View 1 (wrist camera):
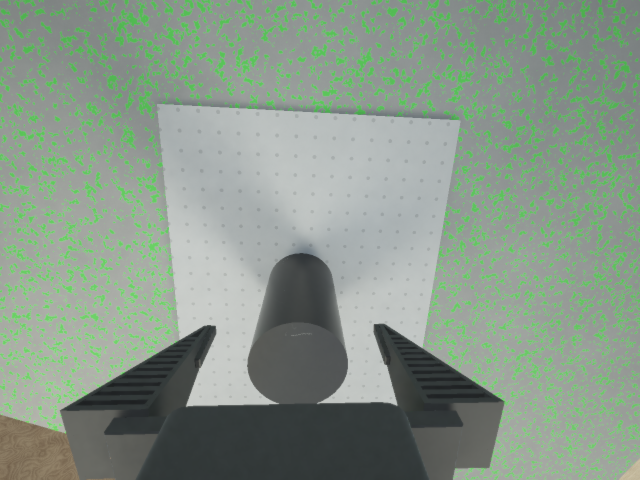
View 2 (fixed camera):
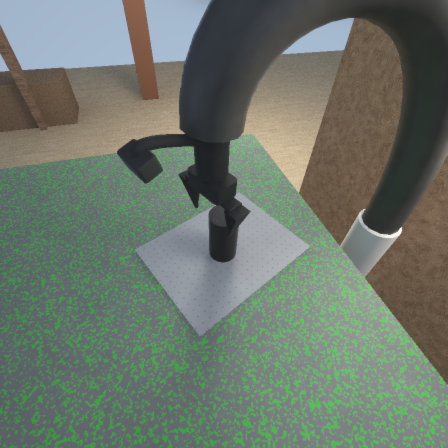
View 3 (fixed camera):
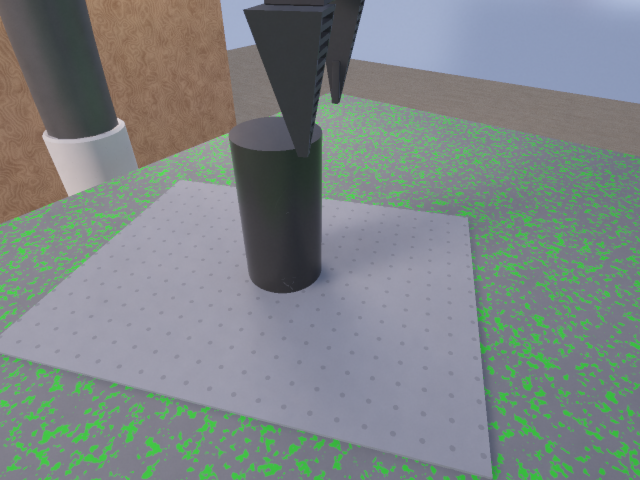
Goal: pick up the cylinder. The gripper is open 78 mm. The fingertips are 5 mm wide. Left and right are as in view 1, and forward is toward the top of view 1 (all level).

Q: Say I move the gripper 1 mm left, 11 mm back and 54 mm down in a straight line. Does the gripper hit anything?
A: No.
